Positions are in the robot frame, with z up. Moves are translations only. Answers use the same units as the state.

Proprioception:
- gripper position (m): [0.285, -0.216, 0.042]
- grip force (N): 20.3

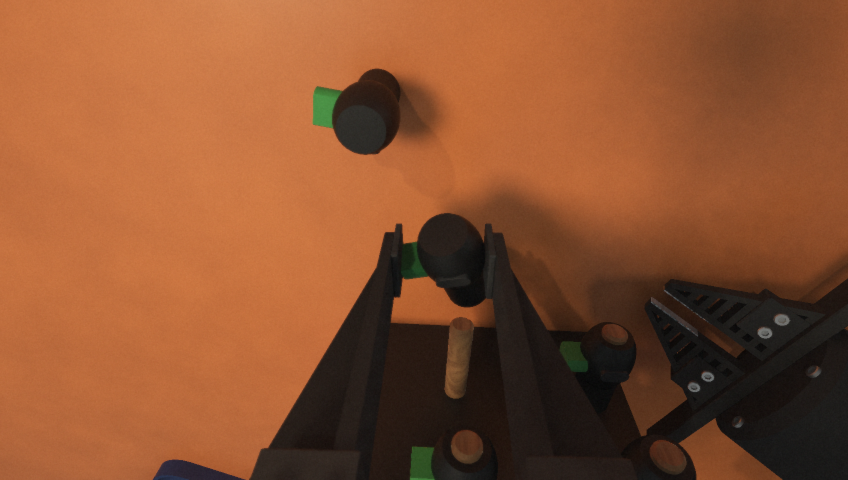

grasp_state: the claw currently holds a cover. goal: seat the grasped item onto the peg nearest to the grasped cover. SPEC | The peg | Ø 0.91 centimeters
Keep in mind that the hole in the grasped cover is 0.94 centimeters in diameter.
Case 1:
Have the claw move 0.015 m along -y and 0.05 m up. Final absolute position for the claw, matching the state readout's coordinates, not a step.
[0.285, -0.231, 0.092]
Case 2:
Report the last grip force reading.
20.3 N
